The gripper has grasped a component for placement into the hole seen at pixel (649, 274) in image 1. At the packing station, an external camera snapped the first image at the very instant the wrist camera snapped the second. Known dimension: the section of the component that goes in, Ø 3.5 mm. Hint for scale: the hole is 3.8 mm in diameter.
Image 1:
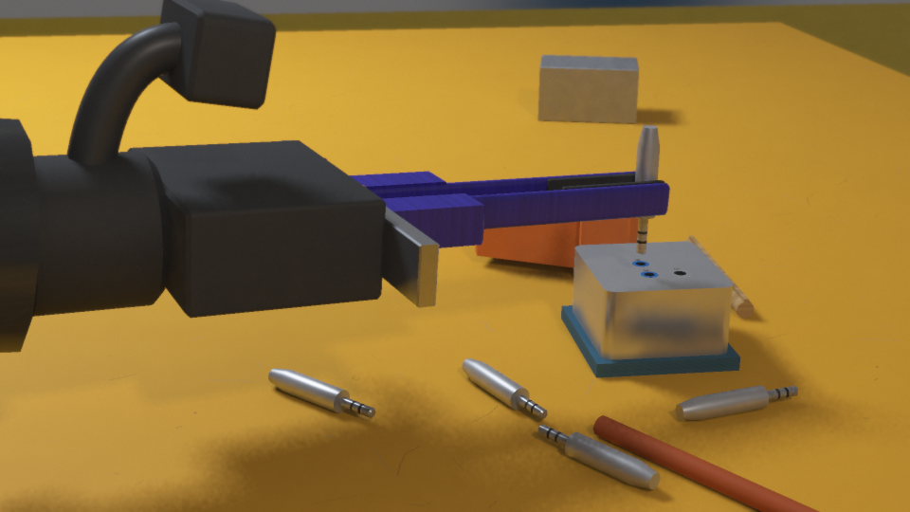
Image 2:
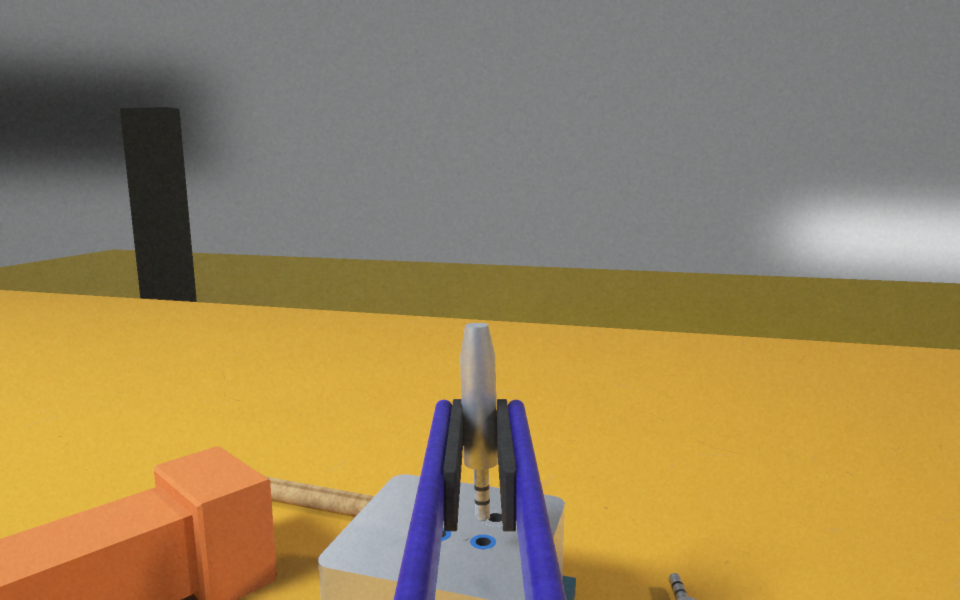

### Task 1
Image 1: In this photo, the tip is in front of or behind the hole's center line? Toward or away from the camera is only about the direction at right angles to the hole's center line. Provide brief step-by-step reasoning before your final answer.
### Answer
Image 1: tip at (641, 253), hole at (649, 274)
Image 2: tip at (482, 518), hole at (483, 541)
Let g be the gap along the axis, d the offset away from image 1's camera, and s the offset to the right in image 1
s ≈ -3.5 mm
In image 1 it looks 7.3 mm out along the axis: 0.94 g + 0.34 d = 7.3
In image 2 it looks -0.1 mm across the axis (right is positive): -0.83 d + 0.56 s = -0.1
Solving: g = 8.6 mm, d = -2.2 mm
So: in front
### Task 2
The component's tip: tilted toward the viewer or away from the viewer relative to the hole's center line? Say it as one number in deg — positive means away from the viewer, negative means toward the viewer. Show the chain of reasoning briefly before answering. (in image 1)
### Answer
If it were straight, the component would be seen about 71° from end-on
It's seen about 73° from end-on
Its top leans 73 - 71 = 2° away from the viewer, so its tip points toward the viewer
So: -2
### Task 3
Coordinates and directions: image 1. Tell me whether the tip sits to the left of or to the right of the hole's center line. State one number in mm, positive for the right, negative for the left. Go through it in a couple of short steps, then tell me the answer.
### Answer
Tip at (641, 253), hole at (649, 274)
Gap along the axis ≈ 8.6 mm
Pushed straight in, it lands at (639, 276)
Its miss has a component of 9.7 px to the left
Scale that way ≈ 2.79 px/mm
Offset = 9.7 / 2.79 = 3.5 mm
So: -3.5
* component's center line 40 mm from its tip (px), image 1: (648, 144)
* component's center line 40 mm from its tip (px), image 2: (477, 352)
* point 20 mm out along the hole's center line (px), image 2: (483, 465)
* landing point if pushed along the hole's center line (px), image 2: (482, 551)
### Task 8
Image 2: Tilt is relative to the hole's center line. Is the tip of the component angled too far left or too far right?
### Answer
Too far right
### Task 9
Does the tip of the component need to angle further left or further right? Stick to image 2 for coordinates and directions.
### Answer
Further left
